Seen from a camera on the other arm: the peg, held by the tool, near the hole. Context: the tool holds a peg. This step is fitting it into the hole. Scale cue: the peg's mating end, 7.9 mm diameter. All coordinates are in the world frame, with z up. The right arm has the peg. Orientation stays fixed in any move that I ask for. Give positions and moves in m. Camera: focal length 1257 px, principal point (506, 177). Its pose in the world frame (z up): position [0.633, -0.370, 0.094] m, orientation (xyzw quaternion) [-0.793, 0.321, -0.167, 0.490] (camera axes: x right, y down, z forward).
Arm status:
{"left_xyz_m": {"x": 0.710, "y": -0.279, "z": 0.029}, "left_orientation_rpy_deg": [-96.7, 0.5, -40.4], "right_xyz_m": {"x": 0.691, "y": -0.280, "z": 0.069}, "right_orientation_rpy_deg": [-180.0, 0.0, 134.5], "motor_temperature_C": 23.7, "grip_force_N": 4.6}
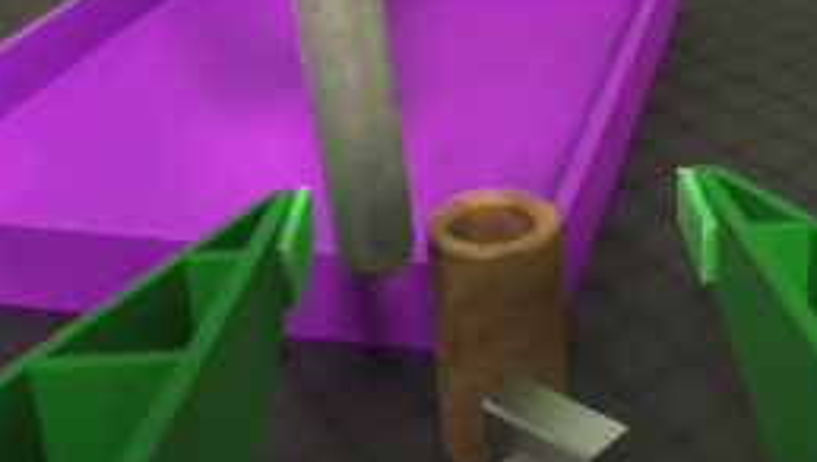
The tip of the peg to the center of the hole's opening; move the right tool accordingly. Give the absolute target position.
{"x": 0.707, "y": -0.278, "z": 0.068}
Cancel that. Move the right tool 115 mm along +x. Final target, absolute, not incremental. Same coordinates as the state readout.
{"x": 0.806, "y": -0.280, "z": 0.069}
